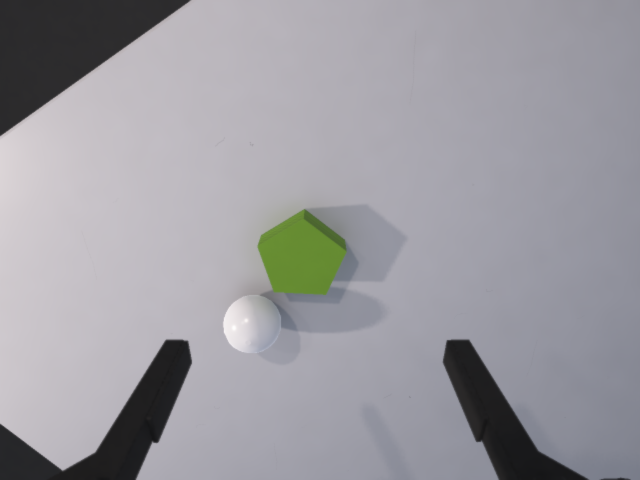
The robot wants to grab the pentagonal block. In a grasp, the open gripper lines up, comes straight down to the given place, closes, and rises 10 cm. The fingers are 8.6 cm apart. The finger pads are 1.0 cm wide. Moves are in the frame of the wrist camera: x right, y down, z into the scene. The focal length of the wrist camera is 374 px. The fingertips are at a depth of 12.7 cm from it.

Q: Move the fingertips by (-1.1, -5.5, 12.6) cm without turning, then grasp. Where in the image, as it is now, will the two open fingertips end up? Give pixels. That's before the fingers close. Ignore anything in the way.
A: (238, 214) and (365, 214)

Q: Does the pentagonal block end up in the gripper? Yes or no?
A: No

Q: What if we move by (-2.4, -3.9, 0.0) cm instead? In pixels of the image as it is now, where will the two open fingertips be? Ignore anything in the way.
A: (119, 237) and (373, 237)

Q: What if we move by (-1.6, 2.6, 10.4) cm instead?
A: (223, 342) and (363, 342)

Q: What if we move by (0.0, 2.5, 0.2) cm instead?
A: (192, 421) and (442, 421)
